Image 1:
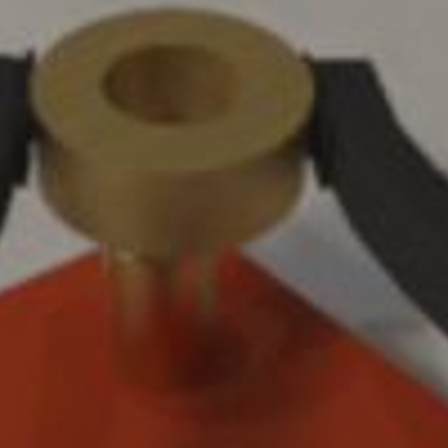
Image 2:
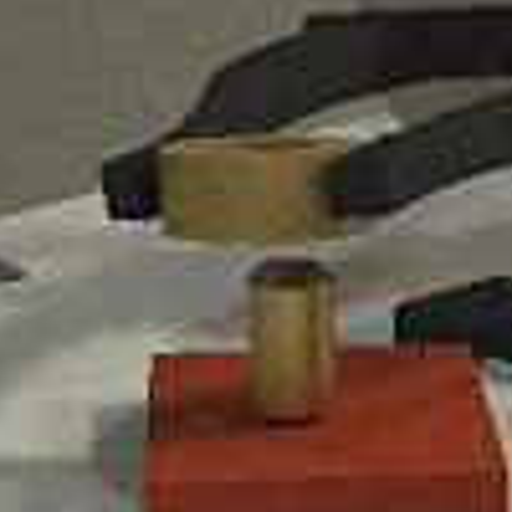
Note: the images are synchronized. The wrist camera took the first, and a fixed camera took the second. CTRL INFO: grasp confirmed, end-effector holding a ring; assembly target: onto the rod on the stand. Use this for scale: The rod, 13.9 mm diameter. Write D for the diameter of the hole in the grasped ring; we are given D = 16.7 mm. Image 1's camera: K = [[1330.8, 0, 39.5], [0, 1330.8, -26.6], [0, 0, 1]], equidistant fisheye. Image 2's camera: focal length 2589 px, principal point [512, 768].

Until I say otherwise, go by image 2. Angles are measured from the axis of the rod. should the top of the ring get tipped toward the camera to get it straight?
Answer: yes
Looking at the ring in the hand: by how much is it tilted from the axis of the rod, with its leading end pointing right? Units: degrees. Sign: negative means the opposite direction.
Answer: 0.0
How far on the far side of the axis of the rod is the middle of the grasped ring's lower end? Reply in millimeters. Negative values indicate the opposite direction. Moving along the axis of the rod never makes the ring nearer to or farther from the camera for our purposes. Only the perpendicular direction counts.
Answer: -0.4
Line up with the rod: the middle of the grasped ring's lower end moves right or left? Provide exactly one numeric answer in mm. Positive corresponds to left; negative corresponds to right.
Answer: -3.2
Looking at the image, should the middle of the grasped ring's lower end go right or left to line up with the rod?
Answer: Right
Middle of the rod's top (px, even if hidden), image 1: [154, 217]
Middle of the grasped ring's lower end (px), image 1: [171, 168]
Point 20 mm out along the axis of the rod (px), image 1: [143, 79]
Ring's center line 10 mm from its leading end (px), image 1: [171, 102]
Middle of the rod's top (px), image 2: [289, 265]
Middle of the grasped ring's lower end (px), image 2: [268, 229]
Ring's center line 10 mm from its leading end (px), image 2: [265, 164]
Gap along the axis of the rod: 5.9 mm
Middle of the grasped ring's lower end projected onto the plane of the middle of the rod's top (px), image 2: [269, 266]
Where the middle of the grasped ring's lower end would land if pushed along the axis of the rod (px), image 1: [173, 207]
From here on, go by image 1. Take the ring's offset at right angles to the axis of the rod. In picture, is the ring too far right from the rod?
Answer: Yes
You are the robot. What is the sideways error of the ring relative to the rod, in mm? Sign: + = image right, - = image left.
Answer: +2.5 mm
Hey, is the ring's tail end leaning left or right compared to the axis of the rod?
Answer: Right
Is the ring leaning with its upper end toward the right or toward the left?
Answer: Its upper end is leaning toward the right.
